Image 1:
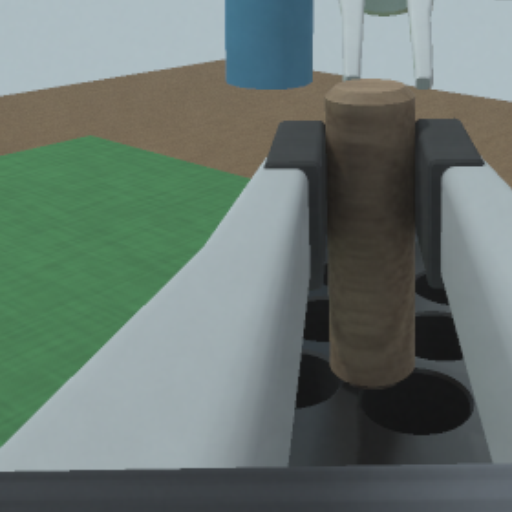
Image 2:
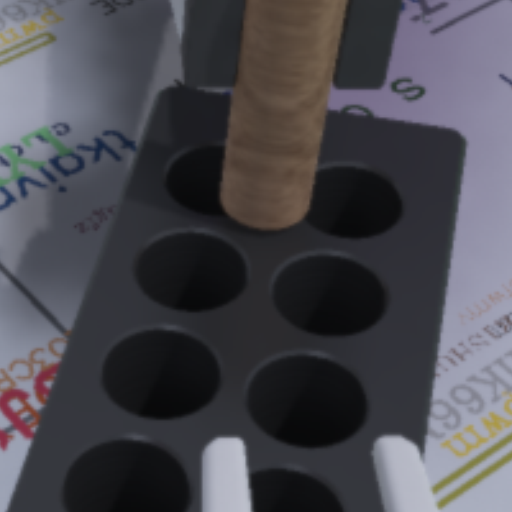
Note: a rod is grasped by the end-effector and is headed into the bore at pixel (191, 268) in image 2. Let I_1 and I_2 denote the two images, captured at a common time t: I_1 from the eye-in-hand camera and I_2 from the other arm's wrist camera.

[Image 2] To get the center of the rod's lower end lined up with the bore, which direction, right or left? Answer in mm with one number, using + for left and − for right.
+11.7
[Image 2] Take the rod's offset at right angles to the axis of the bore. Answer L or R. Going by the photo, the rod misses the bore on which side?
R
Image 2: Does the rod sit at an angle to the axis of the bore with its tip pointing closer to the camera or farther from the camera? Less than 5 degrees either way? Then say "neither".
neither
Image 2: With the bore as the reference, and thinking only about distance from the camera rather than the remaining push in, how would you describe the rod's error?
Further from the camera than the target
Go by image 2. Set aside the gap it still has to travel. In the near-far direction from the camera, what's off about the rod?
It's too far from the camera.
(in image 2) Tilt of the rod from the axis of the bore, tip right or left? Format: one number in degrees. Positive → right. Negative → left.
-2
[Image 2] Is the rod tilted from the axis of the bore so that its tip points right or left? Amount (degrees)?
Left, 2 degrees
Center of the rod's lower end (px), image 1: (372, 371)
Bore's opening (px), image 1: (437, 334)
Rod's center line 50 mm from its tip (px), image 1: (370, 111)
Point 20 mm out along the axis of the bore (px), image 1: (442, 242)
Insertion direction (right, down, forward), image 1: [-0.02, 0.98, 0.18]
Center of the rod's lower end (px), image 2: (263, 205)
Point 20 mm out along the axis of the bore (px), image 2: (196, 181)
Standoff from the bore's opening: 0.4 mm
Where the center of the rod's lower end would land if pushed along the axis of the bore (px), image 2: (263, 207)
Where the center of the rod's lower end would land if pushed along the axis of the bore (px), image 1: (372, 373)
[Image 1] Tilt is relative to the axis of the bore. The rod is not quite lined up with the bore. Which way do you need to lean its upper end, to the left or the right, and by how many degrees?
To the right, 2°
